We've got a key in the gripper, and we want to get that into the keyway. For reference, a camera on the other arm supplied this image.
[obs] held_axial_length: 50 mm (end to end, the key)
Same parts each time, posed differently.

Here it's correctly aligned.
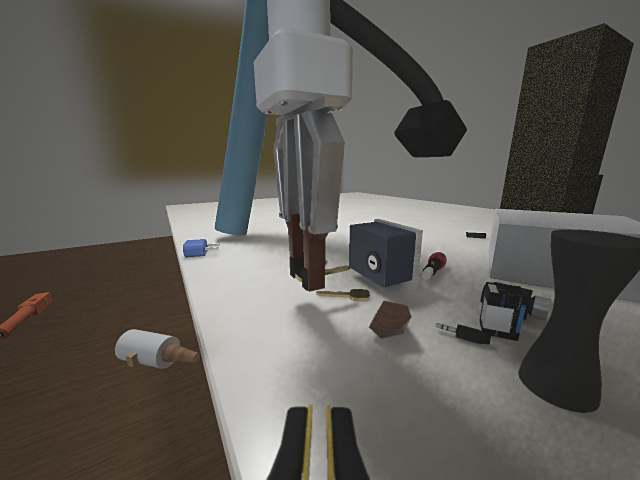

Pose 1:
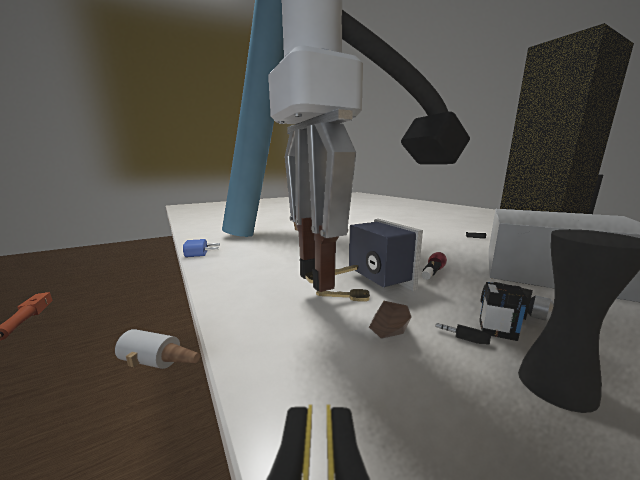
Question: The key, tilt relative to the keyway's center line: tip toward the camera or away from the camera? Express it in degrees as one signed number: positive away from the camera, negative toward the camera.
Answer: -5
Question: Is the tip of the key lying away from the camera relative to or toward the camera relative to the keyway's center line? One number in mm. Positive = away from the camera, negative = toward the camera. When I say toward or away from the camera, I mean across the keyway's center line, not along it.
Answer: 3
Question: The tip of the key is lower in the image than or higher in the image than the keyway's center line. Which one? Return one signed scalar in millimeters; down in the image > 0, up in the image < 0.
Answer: 1
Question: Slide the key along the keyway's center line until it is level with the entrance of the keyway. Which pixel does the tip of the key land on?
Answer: (370, 263)
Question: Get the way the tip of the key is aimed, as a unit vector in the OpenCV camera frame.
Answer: [0.92, -0.19, 0.36]
